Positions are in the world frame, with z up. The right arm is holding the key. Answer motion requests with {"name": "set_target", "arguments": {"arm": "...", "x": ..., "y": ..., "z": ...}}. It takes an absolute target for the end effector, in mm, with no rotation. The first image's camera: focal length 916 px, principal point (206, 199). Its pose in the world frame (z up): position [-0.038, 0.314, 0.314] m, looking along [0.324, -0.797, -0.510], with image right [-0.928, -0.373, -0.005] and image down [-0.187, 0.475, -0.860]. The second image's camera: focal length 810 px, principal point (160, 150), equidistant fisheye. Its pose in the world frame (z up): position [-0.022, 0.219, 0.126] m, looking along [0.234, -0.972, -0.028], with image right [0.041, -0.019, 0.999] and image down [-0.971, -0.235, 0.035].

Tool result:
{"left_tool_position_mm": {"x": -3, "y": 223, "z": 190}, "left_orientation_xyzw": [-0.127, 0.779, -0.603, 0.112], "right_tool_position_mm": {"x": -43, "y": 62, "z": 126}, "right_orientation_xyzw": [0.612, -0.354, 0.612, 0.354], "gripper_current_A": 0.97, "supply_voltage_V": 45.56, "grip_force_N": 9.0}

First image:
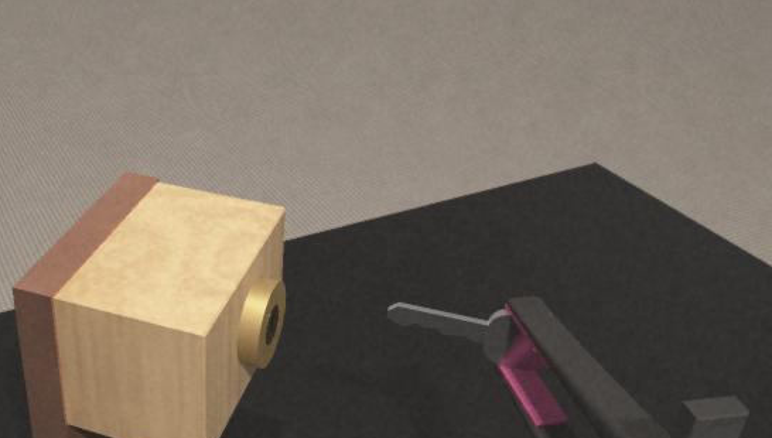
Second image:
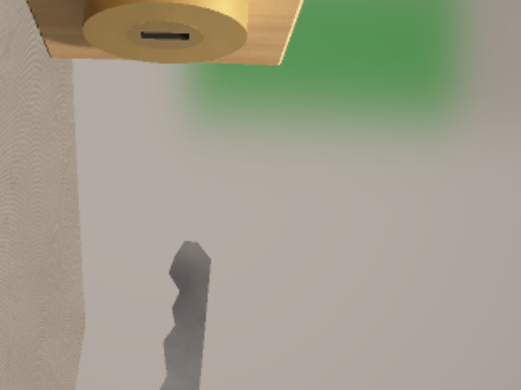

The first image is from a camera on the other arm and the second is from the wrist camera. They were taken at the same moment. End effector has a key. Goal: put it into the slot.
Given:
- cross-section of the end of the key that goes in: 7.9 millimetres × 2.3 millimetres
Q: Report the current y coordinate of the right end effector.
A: 62 mm
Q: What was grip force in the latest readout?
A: 9.0 N
